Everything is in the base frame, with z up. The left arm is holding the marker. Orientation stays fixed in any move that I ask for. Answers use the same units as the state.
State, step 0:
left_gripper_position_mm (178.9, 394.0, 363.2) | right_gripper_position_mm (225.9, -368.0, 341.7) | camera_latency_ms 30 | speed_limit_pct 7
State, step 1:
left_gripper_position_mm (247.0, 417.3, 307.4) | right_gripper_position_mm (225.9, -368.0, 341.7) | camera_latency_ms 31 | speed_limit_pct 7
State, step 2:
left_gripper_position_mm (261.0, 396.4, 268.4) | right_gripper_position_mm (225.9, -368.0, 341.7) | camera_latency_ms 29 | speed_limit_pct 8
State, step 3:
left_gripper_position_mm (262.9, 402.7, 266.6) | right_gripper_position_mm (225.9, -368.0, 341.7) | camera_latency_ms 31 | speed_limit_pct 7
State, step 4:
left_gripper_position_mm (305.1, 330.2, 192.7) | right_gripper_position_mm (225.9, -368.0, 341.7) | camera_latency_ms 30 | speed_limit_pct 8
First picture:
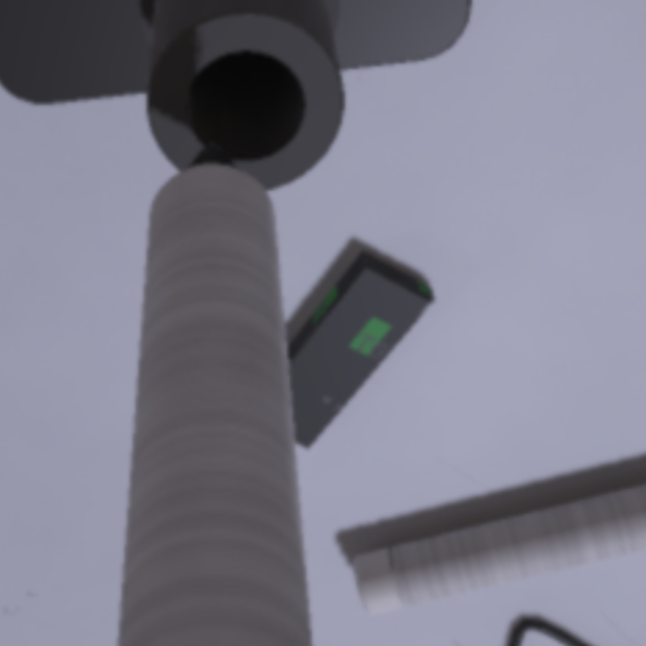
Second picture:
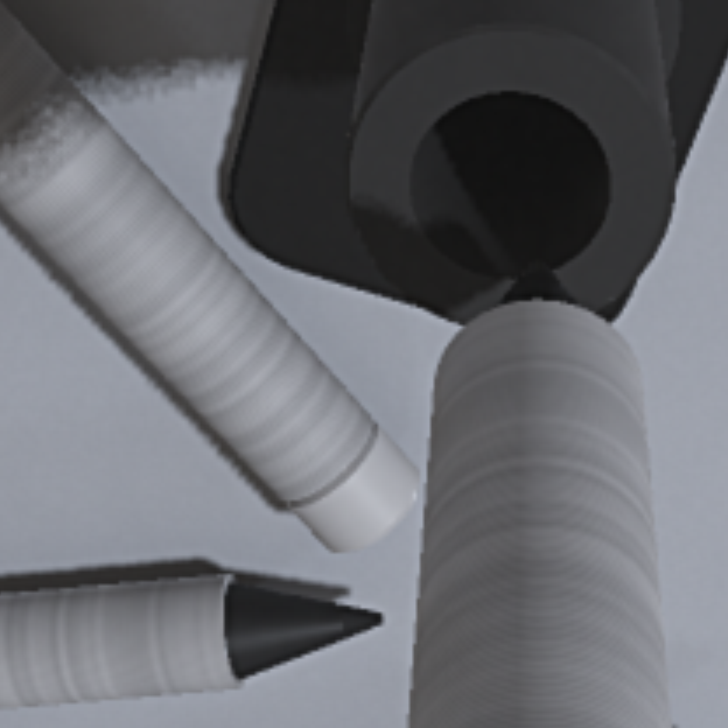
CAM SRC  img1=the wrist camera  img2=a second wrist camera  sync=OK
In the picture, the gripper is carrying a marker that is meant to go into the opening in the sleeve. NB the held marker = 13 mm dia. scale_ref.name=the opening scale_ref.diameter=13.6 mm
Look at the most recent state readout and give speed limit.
8%

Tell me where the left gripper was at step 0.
(178.9, 394.0, 363.2)

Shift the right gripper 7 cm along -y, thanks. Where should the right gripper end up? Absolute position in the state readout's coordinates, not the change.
(225.9, -438.0, 341.7)
